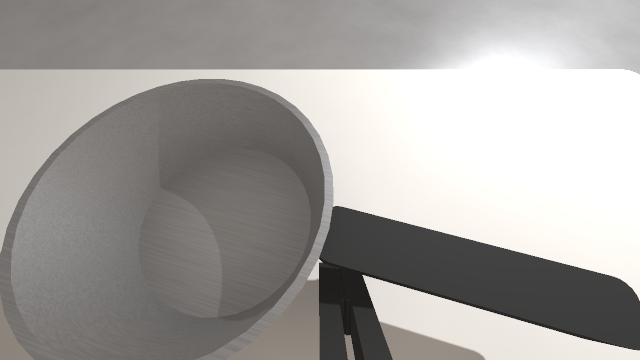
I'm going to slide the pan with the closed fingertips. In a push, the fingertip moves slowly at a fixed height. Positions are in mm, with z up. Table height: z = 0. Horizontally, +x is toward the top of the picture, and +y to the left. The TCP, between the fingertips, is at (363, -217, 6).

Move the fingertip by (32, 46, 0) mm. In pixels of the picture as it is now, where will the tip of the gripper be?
(259, 217)

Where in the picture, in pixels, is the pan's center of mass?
(229, 215)

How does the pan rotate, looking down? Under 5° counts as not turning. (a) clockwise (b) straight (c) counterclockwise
c

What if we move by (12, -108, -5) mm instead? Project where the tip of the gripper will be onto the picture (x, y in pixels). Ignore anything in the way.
(521, 251)

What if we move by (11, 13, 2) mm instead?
(314, 252)
